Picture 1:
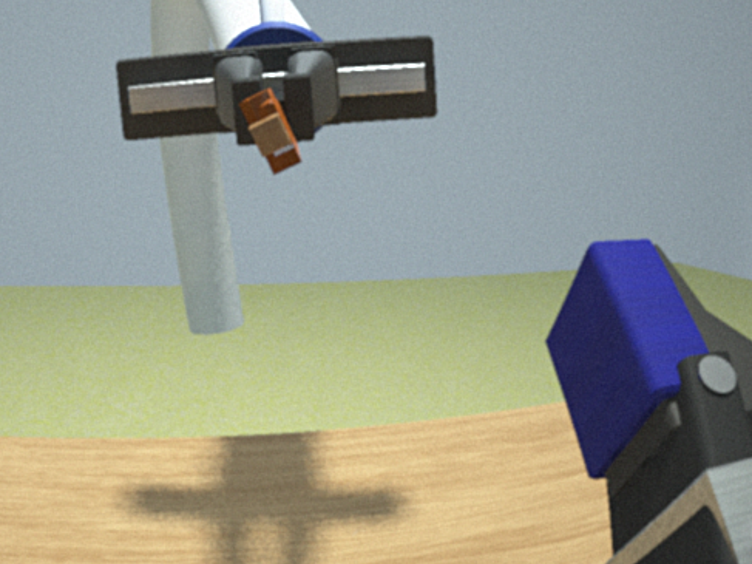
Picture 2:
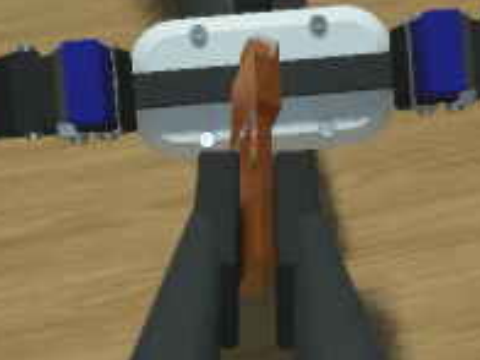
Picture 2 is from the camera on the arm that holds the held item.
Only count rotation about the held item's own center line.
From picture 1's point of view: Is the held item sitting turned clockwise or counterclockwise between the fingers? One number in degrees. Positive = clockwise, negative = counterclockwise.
-21
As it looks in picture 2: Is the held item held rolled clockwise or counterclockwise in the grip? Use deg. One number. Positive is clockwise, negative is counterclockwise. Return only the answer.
21
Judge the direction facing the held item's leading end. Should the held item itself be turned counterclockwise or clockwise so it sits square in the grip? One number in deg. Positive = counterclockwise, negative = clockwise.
-21
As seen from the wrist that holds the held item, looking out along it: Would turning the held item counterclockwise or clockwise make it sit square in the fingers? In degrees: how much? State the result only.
counterclockwise, 21 degrees
